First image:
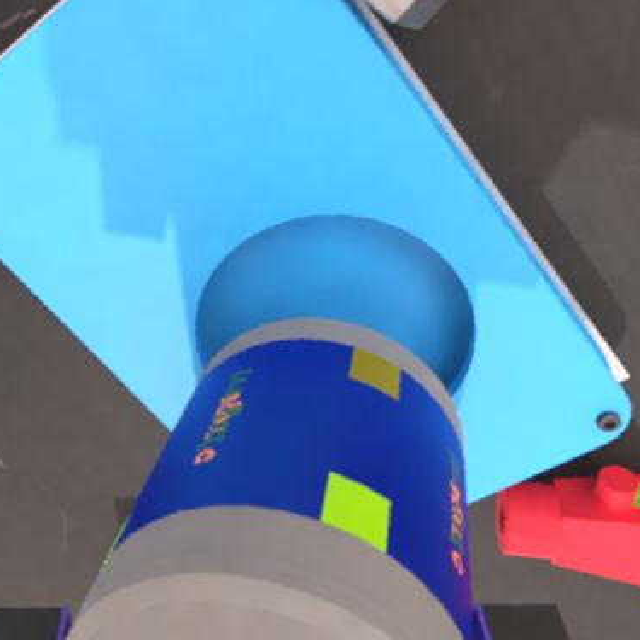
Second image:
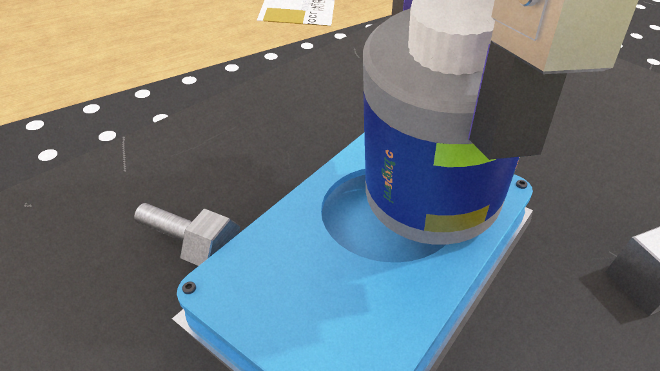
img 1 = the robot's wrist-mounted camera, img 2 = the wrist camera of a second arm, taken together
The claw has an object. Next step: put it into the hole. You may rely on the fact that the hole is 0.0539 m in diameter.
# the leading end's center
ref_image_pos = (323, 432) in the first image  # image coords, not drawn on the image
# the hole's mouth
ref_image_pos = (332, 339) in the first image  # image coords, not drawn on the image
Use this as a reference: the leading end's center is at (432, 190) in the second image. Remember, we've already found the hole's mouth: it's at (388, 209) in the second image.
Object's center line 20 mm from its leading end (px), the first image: (307, 502)
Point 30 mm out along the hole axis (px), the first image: (333, 448)
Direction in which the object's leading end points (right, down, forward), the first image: [0.24, -0.36, 0.90]
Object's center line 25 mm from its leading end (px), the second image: (439, 145)
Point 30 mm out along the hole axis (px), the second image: (394, 148)
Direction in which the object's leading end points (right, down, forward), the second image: [0.07, 0.64, 0.77]
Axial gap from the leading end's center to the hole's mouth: 6.8 mm
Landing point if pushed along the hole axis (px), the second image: (430, 203)
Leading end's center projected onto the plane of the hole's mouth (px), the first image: (323, 410)
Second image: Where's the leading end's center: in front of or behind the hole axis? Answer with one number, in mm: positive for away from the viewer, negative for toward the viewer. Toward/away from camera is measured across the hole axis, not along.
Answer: 6.8
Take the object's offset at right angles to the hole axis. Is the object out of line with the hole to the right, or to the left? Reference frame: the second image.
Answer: right
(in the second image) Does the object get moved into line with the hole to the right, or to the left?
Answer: left
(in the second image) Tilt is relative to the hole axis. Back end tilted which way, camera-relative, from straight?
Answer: Toward the camera.
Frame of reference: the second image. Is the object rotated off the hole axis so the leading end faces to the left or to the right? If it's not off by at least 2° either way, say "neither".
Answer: neither
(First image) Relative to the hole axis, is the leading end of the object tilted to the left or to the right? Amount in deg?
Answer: 7° right
